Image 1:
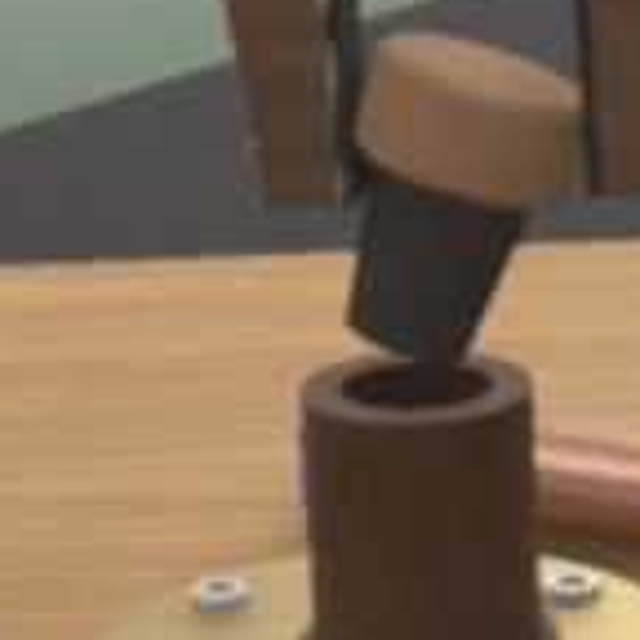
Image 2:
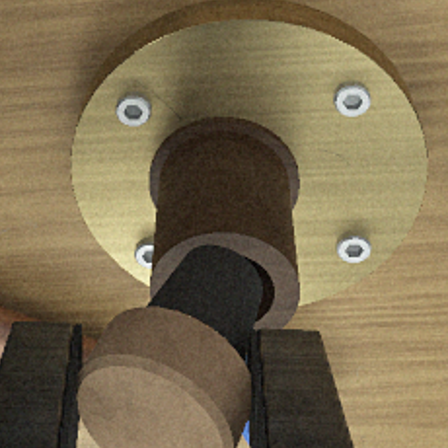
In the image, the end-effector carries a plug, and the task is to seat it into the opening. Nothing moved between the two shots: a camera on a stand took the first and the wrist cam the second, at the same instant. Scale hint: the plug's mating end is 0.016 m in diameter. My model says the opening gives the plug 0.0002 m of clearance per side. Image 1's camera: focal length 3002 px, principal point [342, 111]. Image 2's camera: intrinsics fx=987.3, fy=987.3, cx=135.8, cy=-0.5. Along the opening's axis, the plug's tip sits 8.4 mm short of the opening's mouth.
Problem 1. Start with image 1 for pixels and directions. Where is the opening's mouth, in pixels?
[416, 385]
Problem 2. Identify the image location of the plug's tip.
[405, 337]
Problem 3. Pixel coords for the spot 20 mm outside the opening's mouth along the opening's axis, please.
[407, 199]
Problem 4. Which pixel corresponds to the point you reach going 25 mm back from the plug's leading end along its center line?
[477, 105]
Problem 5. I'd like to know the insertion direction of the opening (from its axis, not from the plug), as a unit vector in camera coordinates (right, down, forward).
[0.05, 0.97, 0.22]
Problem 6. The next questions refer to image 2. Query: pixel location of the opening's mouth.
[224, 292]
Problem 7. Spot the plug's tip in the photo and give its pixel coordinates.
[221, 279]
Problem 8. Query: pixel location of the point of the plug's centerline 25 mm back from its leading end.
[159, 405]
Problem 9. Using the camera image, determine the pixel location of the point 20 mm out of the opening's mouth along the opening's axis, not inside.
[224, 388]
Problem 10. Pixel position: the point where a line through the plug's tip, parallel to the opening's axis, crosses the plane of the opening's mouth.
[221, 242]
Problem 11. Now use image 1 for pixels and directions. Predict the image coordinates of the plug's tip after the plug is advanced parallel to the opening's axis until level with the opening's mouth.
[409, 417]
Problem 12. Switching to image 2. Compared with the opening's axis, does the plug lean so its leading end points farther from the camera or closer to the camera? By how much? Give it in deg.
closer, 1.1°
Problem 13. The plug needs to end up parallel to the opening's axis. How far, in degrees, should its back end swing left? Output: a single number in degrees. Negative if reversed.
-19.1
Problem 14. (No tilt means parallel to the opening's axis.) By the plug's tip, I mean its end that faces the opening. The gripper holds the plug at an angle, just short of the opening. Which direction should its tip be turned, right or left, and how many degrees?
Left, 19.1 degrees
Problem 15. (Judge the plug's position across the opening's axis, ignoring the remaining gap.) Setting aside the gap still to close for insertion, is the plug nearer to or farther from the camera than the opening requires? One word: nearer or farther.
nearer
